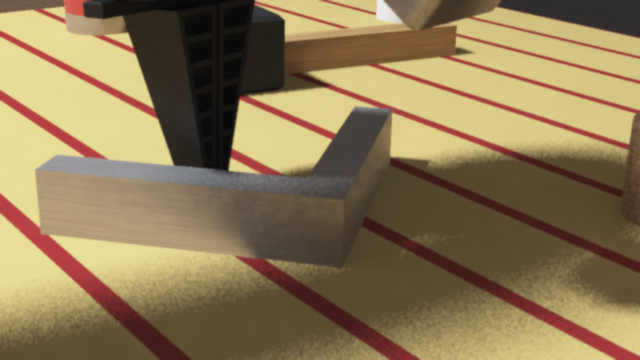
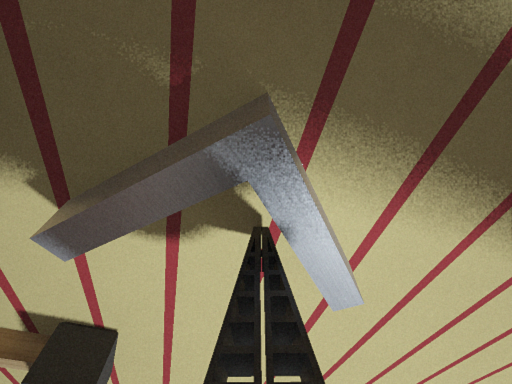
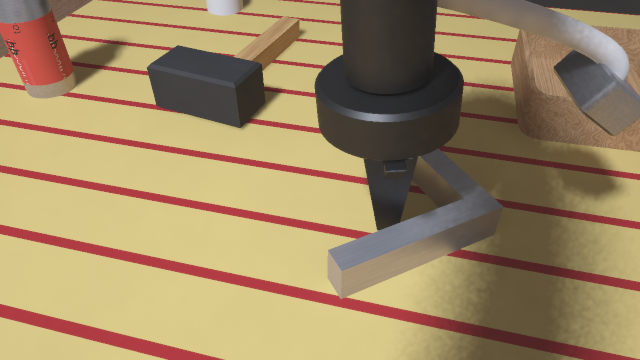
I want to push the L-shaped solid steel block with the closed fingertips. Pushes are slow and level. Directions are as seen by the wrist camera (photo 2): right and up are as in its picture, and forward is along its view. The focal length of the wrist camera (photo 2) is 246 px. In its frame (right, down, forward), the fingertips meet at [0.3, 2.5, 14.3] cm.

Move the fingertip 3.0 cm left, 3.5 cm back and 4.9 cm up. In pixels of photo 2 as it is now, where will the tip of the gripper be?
[194, 138]

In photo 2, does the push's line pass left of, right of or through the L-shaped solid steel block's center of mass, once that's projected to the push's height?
Through it

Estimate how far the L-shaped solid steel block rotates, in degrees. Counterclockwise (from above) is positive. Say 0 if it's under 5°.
0
